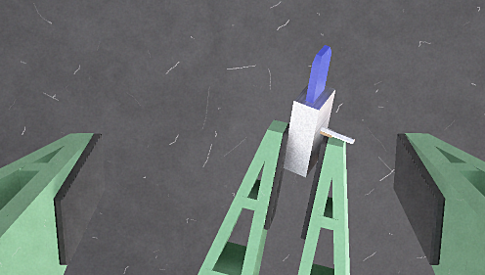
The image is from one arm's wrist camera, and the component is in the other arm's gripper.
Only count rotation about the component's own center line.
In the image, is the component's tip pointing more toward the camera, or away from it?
toward

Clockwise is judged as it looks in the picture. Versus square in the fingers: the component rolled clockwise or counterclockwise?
clockwise

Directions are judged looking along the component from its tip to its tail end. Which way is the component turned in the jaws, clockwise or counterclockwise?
clockwise

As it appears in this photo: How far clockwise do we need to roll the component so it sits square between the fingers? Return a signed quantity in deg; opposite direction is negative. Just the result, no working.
-14
